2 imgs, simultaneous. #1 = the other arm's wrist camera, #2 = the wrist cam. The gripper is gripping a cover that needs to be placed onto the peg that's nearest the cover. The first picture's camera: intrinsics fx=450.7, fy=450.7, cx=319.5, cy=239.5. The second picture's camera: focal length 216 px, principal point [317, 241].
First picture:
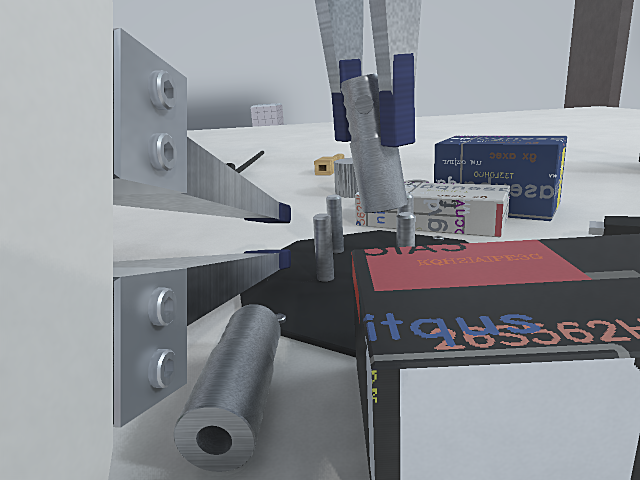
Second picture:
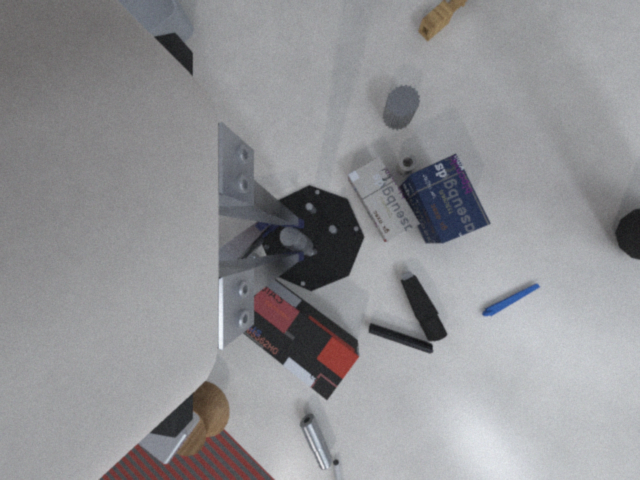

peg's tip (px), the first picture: [405, 214]
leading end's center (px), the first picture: [384, 207]
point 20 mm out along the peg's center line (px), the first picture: [405, 156]
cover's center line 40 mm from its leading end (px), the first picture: [364, 92]
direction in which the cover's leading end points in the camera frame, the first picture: [0.20, 0.96, 0.20]
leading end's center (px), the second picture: [304, 246]
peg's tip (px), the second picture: [309, 252]
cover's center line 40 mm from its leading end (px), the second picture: [290, 237]
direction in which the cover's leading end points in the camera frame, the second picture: [0.19, 0.18, 0.97]
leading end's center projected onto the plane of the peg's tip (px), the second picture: [304, 246]
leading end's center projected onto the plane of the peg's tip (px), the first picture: [384, 213]

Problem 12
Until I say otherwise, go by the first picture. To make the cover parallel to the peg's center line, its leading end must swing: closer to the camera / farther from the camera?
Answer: farther
